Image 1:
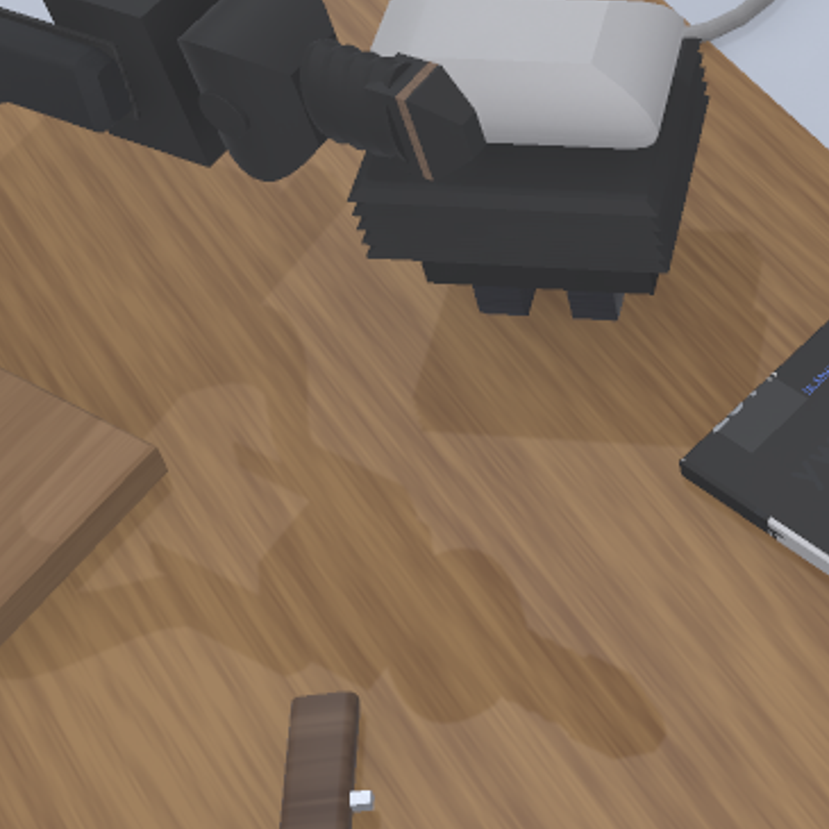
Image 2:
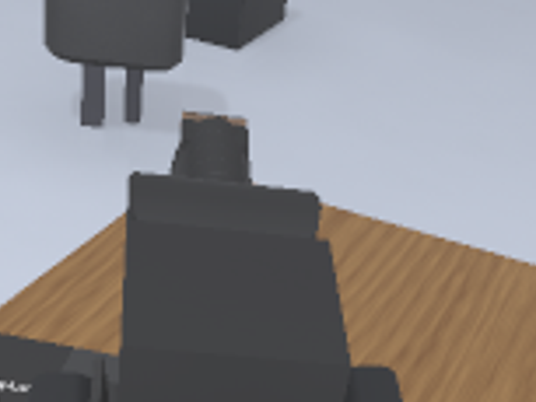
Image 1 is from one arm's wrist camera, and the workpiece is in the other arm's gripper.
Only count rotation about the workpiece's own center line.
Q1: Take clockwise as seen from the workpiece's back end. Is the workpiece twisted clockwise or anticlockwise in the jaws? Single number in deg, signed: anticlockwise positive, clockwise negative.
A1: -7
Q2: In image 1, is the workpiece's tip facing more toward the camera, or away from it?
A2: toward
